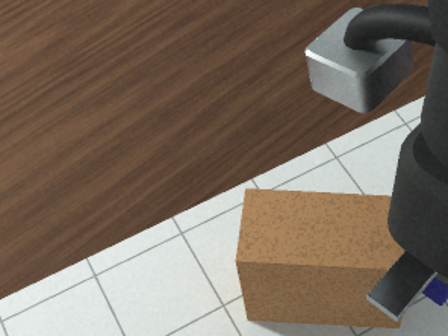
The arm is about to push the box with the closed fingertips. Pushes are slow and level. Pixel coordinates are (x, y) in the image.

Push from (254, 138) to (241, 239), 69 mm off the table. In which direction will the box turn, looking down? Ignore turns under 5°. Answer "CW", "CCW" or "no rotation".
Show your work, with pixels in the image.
In the image, it goes mostly down.
The center of mass is at (326, 262). Projected to the push's height, it's at (327, 236).
The push's line passes left of the center of mass.
Pushing down, left of the center of mass, turns it counterclockwise.
Answer: CCW
